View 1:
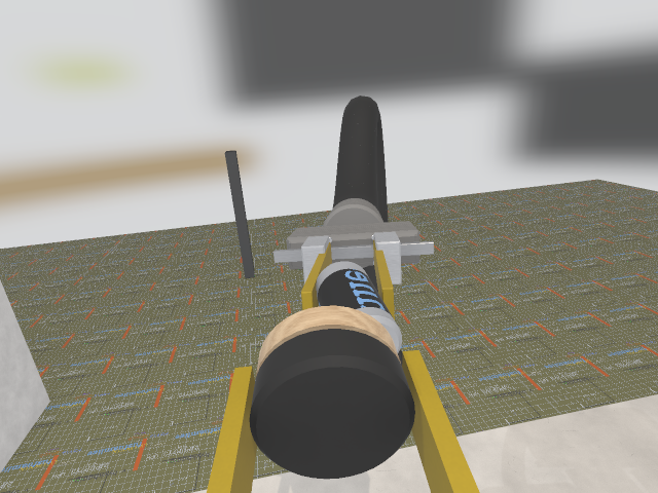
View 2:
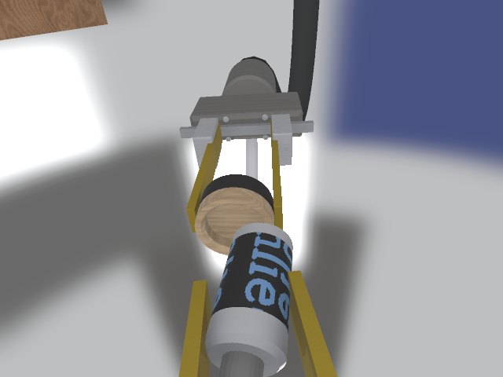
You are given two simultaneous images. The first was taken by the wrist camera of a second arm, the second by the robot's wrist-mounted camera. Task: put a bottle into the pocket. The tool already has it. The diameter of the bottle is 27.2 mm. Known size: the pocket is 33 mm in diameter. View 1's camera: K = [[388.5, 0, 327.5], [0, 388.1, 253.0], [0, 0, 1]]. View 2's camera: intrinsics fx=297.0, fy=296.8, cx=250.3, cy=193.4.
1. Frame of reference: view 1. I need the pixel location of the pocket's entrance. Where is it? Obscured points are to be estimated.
[328, 364]

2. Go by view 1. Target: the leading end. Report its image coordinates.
[369, 348]

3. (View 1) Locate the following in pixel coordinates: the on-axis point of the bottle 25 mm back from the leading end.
[354, 313]

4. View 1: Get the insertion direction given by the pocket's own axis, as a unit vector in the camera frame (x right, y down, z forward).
[0.06, 0.41, -0.91]

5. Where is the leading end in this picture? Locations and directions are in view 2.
[263, 241]

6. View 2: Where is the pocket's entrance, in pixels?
[234, 229]

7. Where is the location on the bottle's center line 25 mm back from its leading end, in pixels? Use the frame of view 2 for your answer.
[255, 288]

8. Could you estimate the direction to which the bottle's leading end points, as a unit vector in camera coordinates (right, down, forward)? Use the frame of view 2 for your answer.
[0.15, -0.60, 0.79]

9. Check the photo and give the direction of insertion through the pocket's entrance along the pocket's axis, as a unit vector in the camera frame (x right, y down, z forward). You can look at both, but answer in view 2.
[0.04, -0.60, 0.80]

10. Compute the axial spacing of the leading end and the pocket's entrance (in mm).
21.8

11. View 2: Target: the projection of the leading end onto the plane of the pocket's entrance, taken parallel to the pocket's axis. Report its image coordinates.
[263, 210]

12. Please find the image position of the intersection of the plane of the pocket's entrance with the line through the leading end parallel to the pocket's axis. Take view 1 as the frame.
[380, 390]

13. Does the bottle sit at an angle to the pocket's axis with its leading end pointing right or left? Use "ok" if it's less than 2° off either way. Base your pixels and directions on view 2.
right

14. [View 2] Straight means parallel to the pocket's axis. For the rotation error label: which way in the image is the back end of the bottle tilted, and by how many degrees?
Left, 7°

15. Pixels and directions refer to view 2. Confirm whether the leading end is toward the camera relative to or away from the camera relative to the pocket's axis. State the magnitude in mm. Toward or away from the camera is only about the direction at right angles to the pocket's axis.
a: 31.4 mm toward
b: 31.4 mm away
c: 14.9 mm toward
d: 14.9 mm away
c

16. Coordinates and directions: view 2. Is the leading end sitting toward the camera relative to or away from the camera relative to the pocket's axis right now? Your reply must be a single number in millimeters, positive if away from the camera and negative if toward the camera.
-14.9
